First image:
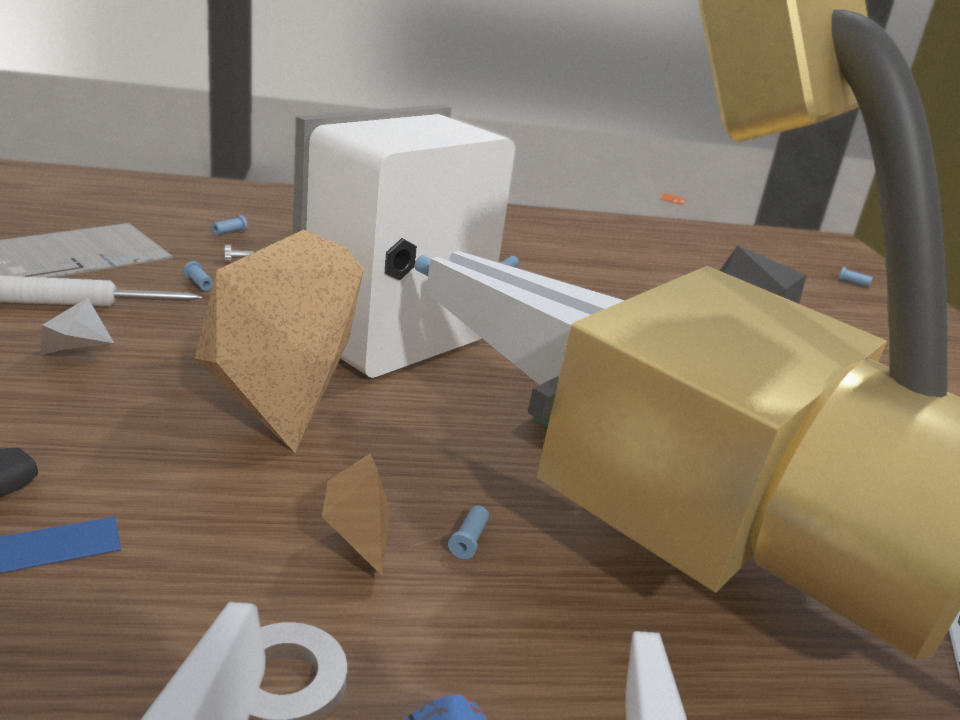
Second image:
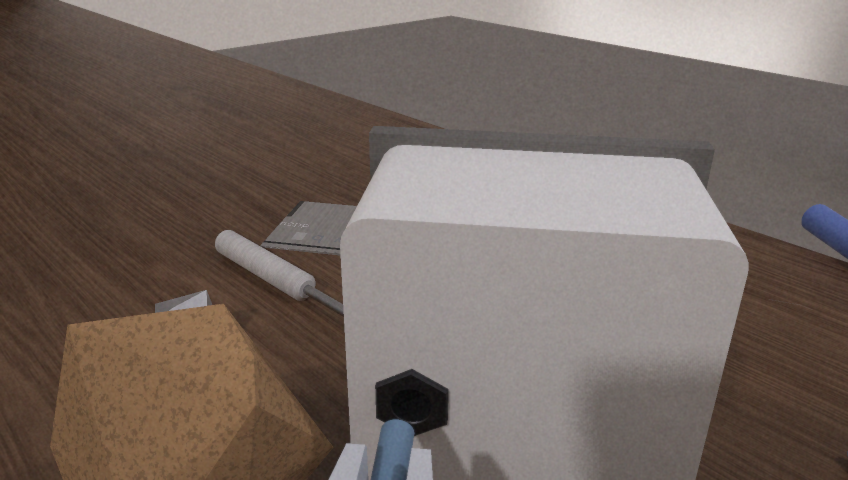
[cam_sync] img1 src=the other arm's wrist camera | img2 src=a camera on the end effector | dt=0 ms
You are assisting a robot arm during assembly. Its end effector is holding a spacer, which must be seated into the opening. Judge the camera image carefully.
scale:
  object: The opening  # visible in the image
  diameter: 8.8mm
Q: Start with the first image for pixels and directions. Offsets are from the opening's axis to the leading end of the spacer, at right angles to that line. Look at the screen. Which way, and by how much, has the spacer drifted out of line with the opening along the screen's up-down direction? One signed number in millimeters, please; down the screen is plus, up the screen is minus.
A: -2.2 mm

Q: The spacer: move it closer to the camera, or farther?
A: Farther

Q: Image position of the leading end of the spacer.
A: [420, 263]

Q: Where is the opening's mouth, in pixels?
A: [402, 260]

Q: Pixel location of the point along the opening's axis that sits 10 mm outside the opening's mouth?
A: [419, 268]

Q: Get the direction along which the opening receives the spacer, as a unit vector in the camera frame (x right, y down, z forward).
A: [-0.72, -0.40, 0.56]

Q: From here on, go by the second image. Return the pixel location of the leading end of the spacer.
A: [397, 432]

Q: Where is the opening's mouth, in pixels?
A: [411, 406]

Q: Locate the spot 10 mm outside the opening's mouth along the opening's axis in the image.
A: [403, 439]

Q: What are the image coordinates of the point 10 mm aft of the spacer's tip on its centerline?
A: [390, 471]

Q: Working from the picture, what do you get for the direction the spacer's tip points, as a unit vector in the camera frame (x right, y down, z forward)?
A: [0.09, -0.48, 0.87]

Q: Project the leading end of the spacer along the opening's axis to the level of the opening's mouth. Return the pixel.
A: [406, 394]

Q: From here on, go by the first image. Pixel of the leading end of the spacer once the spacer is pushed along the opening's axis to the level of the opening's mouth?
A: [400, 253]
